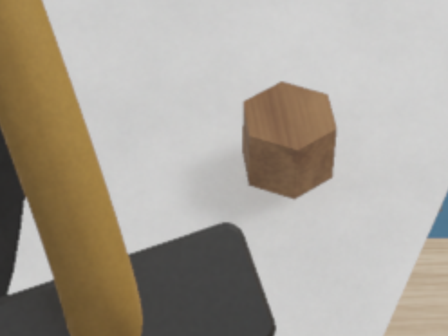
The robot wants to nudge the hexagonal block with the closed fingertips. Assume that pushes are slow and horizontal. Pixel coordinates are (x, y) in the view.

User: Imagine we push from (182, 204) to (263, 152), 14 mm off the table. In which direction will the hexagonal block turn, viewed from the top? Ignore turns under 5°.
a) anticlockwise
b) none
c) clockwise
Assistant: b
